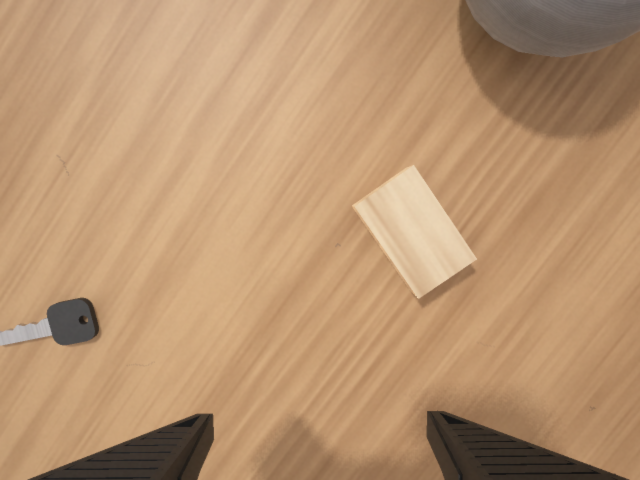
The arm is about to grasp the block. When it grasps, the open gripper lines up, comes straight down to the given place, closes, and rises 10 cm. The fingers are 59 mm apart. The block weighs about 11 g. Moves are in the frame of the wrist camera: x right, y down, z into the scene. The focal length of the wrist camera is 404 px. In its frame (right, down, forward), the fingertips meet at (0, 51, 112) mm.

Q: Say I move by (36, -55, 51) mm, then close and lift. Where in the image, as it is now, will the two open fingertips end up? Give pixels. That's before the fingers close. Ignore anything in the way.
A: (337, 231) and (483, 230)

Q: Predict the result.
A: It's held firmly, and lifts cleanly.

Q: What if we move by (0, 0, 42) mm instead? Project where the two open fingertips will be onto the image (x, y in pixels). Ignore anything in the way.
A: (242, 375) and (397, 373)
